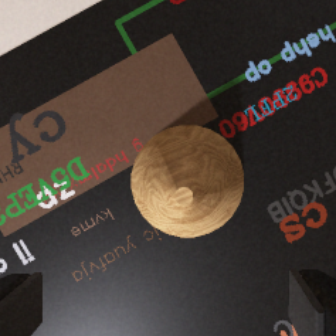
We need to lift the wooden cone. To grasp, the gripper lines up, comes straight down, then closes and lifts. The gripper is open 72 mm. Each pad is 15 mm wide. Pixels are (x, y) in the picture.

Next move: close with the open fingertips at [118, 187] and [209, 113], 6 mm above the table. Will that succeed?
No.
